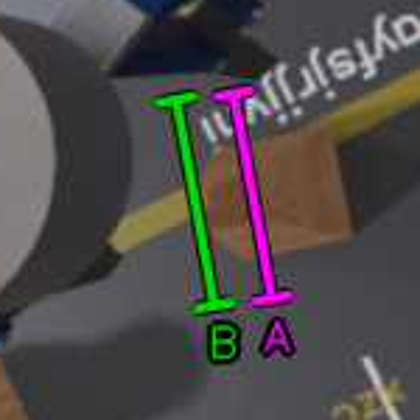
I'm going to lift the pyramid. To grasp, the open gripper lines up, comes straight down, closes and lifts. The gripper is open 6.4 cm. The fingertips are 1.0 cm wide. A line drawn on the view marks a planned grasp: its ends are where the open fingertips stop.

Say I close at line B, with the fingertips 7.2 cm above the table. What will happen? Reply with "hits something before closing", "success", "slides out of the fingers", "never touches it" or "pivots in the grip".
success
